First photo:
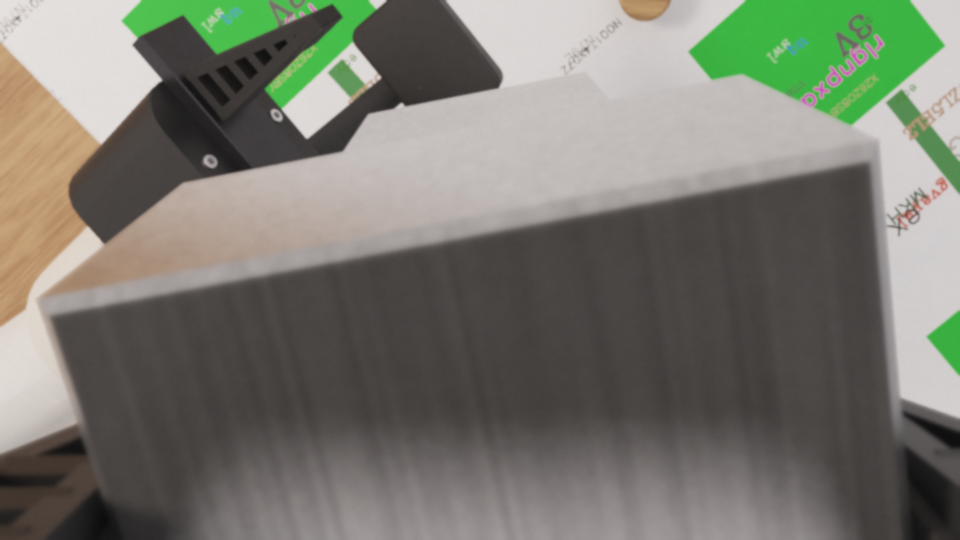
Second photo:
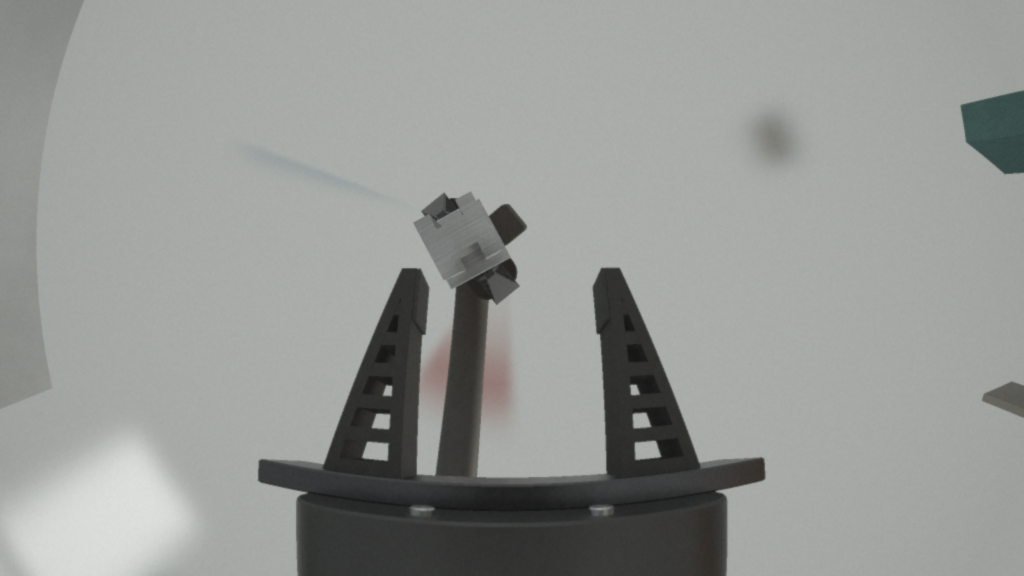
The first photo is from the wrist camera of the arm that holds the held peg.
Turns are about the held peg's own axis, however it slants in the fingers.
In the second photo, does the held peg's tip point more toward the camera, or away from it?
Toward

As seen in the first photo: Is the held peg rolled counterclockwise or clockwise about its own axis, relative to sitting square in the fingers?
Counterclockwise

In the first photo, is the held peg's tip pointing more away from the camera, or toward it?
Away
